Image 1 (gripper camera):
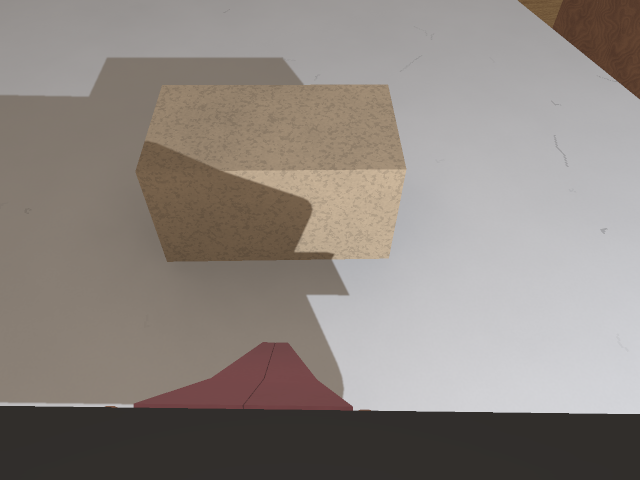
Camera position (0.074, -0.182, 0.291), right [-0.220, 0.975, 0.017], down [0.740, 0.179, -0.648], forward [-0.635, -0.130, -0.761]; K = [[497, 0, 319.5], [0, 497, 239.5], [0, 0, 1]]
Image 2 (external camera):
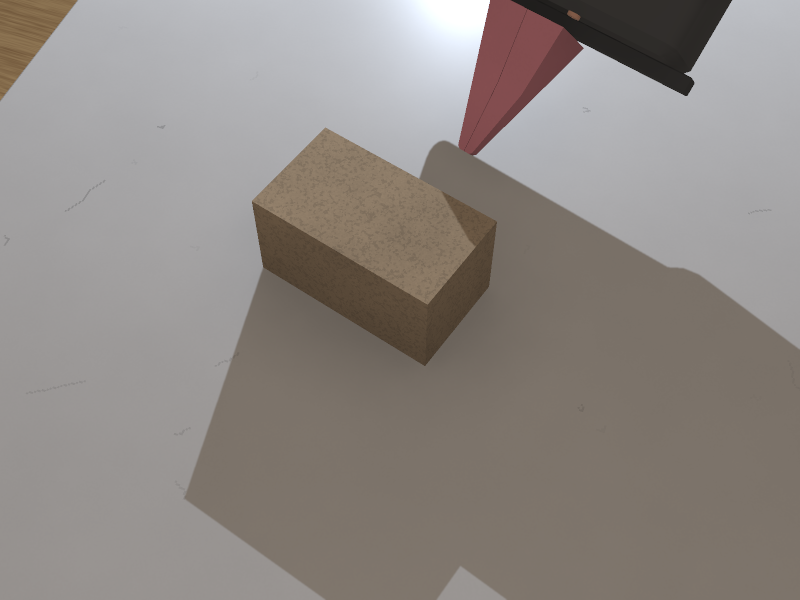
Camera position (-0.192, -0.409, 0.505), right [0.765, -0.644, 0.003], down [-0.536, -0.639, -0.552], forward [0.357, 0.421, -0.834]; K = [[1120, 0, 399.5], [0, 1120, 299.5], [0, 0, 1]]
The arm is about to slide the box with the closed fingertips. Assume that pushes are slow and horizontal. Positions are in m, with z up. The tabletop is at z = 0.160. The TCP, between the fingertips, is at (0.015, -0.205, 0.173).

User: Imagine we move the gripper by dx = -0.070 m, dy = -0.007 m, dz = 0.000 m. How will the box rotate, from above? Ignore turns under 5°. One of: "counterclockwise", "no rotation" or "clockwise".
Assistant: counterclockwise

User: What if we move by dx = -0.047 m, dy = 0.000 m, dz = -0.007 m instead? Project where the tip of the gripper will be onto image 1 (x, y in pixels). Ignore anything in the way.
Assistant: (315, 236)

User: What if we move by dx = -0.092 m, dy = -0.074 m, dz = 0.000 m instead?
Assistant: (160, 108)
